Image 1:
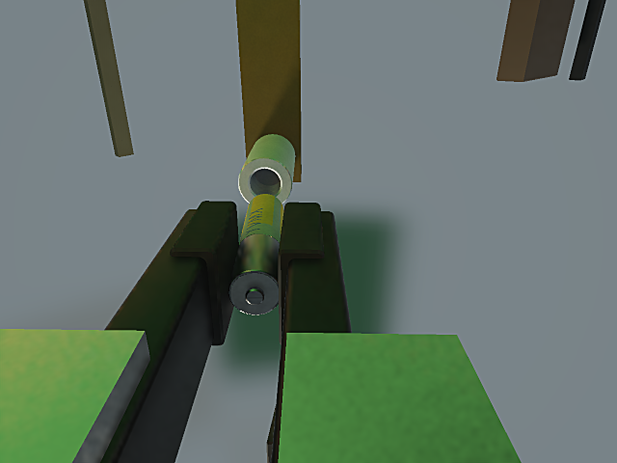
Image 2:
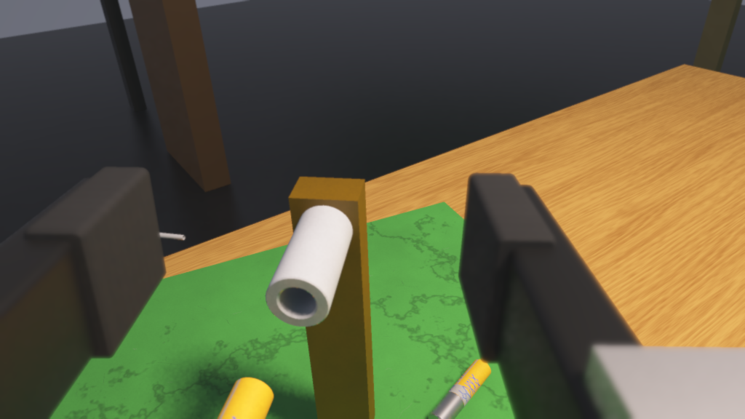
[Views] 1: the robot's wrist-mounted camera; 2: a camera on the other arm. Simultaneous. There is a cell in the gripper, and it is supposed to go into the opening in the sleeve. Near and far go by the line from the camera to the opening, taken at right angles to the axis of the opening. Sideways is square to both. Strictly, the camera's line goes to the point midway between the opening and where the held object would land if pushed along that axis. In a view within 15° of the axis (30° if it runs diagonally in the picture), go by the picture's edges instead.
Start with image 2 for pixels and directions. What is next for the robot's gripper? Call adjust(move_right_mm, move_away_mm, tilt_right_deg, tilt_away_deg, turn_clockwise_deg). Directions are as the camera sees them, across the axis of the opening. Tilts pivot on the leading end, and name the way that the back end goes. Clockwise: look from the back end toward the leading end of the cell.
adjust(2.2, -3.2, 2, -1, 0)
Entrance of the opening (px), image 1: x=265, y=184
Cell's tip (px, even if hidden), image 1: x=265, y=210
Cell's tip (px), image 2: x=254, y=390
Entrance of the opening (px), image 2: x=297, y=303
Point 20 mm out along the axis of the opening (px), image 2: x=277, y=353
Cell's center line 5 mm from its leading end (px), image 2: x=246, y=407
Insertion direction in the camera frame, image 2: [0.14, -0.53, 0.84]
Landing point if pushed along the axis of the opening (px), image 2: x=287, y=307
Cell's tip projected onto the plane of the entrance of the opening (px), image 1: x=273, y=178
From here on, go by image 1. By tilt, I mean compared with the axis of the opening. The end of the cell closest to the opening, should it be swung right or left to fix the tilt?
It should be swung right.
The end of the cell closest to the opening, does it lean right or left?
It leans left.
